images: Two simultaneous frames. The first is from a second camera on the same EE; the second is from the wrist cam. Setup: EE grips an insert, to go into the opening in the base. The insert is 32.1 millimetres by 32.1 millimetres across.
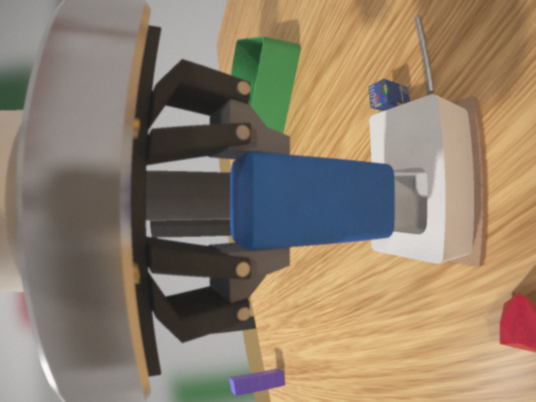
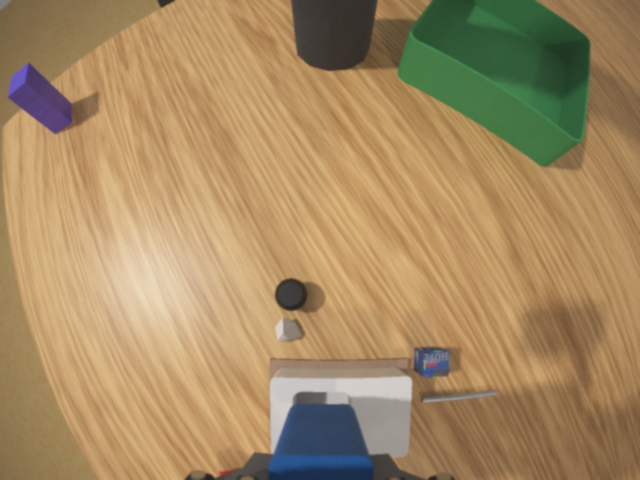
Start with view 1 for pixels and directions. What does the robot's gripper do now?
It's lined up and straight, so slide it straight in.
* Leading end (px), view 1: [369, 200]
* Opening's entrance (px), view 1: [402, 201]
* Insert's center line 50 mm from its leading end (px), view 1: [267, 200]
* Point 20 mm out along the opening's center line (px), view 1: [374, 201]
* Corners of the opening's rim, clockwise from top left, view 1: [380, 171], [426, 166], [426, 235], [380, 230]
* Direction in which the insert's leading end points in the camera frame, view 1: [0.94, 0.00, 0.35]
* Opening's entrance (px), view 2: [321, 419]
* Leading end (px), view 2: [321, 433]
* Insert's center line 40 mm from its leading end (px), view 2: [321, 470]
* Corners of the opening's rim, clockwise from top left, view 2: [292, 391], [351, 391], [350, 444], [292, 444]
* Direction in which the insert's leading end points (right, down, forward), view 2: [0.01, 0.21, 0.98]
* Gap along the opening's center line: 23.3 mm
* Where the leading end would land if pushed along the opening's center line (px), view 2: [321, 419]
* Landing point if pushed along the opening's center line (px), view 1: [402, 200]
